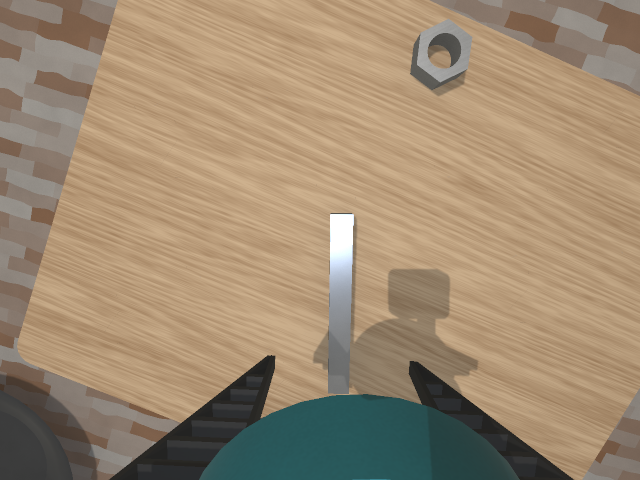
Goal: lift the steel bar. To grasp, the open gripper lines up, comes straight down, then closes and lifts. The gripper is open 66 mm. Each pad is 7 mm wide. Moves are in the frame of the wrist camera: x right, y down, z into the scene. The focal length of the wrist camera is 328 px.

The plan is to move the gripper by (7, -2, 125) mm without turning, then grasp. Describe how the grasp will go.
It's held firmly, and lifts cleanly.

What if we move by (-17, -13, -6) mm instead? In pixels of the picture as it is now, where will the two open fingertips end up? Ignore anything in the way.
(237, 339) and (376, 345)

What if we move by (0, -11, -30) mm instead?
(264, 363) and (429, 370)

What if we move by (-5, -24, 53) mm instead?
(278, 295) and (379, 299)

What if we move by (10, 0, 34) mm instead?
(299, 340) and (410, 345)

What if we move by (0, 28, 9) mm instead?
(277, 409) and (404, 415)

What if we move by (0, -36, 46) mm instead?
(285, 278) and (389, 282)

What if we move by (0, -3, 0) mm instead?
(275, 355) and (409, 361)
